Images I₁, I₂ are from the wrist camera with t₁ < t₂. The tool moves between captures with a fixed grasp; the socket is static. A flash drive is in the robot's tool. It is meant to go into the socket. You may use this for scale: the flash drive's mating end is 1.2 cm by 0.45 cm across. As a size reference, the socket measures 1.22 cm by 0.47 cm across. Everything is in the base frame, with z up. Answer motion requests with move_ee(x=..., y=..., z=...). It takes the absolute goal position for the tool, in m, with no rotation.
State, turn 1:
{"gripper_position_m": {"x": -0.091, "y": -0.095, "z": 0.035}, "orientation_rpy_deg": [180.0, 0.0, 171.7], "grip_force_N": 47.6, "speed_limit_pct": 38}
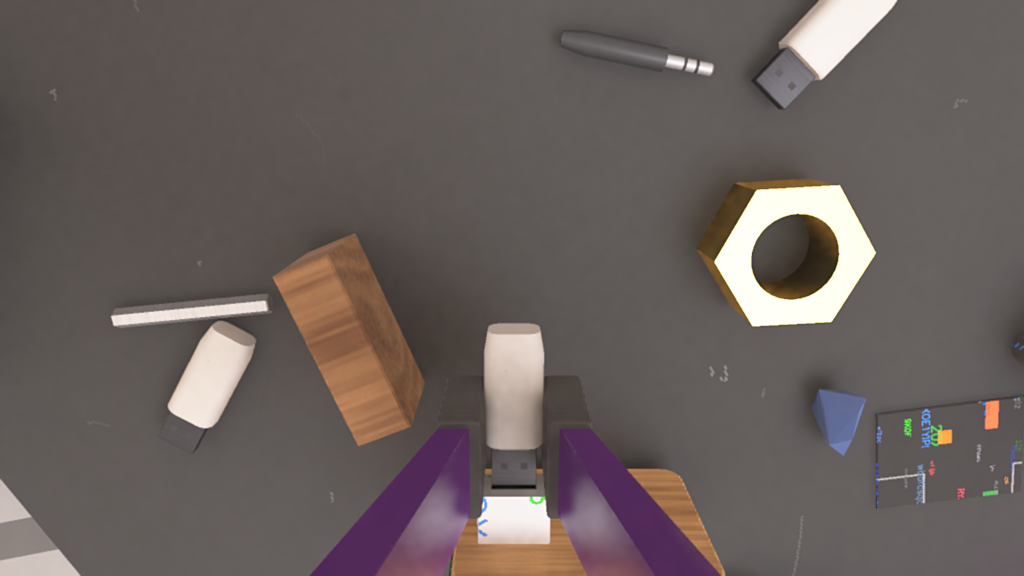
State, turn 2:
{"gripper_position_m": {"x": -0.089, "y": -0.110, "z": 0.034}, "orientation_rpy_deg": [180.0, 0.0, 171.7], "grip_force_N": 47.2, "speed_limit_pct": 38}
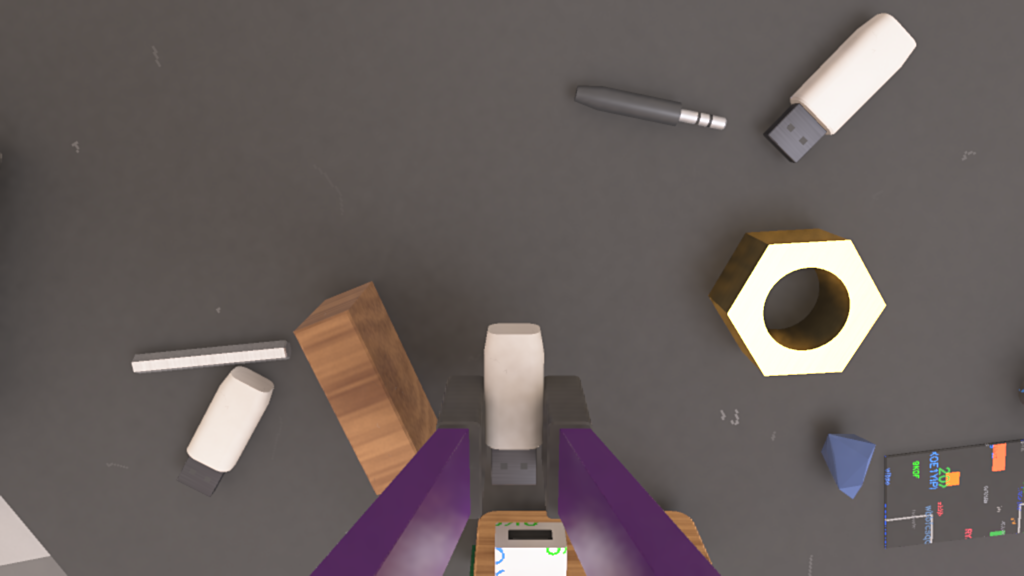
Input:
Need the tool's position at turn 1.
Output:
{"x": -0.091, "y": -0.095, "z": 0.035}
